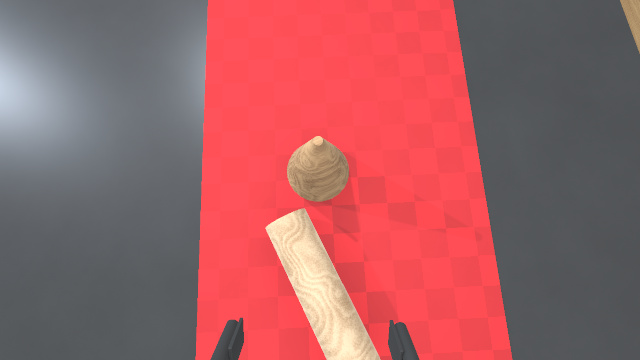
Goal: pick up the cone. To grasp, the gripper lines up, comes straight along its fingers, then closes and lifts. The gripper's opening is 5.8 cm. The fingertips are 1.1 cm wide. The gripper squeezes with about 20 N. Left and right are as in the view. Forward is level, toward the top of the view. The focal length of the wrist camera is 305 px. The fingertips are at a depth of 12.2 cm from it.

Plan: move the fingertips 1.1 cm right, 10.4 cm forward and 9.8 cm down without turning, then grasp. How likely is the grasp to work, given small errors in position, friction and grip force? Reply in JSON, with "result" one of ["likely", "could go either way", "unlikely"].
{"result": "likely"}

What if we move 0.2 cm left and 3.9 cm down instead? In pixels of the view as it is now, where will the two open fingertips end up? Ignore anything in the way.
[258, 309] and [368, 311]

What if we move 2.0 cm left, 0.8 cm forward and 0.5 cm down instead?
[198, 307] and [336, 309]

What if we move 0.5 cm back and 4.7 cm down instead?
[263, 316] and [369, 318]

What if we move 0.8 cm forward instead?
[244, 307] and [387, 309]

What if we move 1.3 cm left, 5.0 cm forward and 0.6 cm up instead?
[215, 202] and [355, 205]

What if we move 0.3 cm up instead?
[241, 331] and [390, 334]
